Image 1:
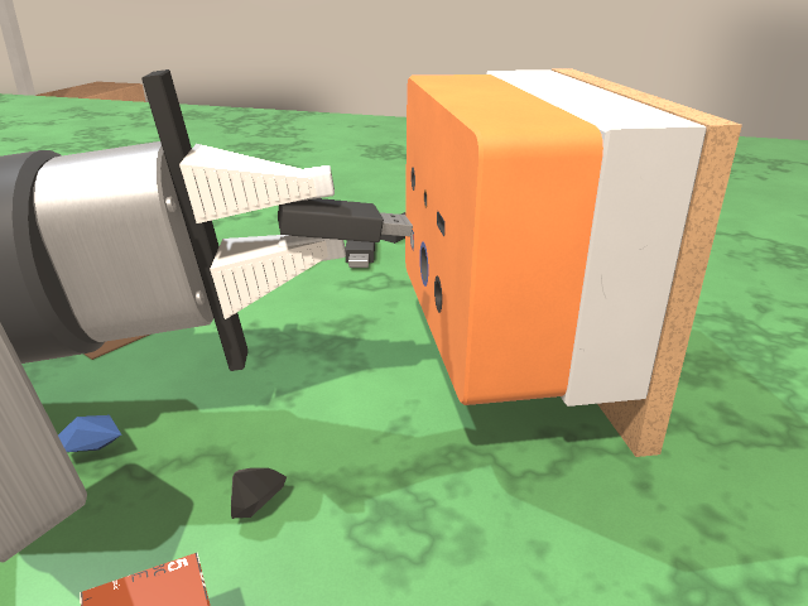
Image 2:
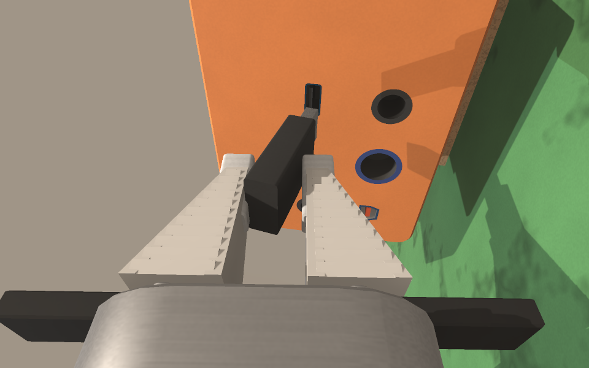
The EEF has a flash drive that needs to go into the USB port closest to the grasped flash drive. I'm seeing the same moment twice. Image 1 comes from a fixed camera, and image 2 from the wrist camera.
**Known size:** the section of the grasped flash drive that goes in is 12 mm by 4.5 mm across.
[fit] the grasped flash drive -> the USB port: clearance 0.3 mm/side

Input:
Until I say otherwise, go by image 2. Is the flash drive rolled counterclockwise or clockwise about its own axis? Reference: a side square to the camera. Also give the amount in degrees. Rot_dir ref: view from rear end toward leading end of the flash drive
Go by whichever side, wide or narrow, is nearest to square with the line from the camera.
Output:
counterclockwise, 24°
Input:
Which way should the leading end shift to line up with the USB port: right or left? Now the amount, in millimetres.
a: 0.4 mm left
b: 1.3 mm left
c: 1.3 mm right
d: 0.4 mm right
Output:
b
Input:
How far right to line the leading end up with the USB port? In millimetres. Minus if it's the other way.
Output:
-1.3
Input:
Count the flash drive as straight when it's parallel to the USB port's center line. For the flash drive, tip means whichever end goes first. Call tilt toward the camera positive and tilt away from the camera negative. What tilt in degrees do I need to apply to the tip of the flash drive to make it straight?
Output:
+3°
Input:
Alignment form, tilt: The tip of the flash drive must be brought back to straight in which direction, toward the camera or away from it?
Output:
The tip must be brought back 3° toward the camera.
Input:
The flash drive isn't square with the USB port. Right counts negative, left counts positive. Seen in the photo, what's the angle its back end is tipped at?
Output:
10°
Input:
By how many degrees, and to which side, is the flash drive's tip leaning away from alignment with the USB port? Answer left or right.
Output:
10 degrees, right
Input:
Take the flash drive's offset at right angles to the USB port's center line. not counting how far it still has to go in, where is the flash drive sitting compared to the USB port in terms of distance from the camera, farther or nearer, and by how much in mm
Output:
farther, 2.0 mm
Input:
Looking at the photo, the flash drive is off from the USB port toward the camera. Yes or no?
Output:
No
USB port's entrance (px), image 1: [440, 223]
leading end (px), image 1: [408, 225]
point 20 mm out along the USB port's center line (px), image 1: [387, 226]
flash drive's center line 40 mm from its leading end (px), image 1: [300, 216]
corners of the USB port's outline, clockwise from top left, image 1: [437, 211], [444, 222], [444, 235], [437, 224]
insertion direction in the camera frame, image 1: [0.99, -0.07, 0.15]
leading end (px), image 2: [311, 123]
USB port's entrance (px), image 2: [312, 100]
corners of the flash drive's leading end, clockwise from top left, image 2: [306, 106], [318, 109], [316, 138], [304, 136]
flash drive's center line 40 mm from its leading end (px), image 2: [271, 191]
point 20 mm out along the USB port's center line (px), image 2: [305, 130]
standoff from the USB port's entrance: 12.0 mm
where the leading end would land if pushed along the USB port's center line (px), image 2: [315, 105]
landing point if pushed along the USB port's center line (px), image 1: [439, 224]
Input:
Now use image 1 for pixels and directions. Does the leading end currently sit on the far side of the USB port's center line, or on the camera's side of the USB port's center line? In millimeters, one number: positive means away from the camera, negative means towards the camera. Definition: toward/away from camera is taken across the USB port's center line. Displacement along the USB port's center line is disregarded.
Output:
+2.4
